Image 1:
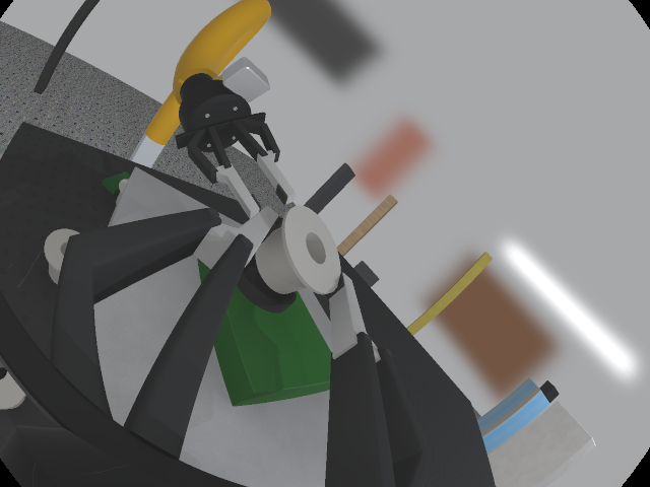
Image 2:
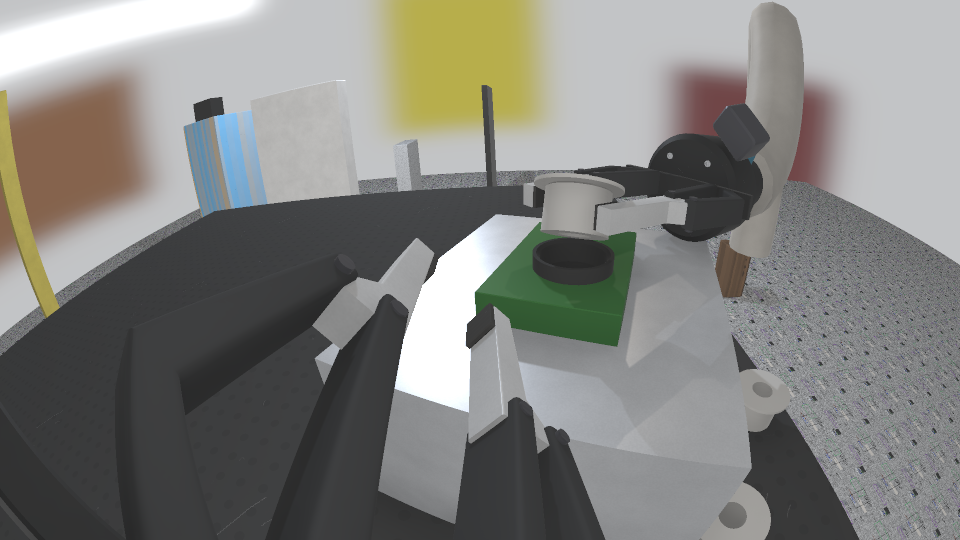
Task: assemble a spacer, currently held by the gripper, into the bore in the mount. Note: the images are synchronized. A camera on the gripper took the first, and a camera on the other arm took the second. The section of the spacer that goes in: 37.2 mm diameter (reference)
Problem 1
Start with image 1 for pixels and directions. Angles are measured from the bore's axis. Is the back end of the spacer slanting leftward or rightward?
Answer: It slants rightward.

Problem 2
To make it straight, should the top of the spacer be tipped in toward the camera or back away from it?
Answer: It should be tipped 19 degrees back away from the camera.

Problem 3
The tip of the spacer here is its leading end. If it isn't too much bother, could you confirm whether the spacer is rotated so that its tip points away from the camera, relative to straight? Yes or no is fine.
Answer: Yes

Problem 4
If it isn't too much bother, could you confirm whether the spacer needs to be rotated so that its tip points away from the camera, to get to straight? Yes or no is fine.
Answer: No
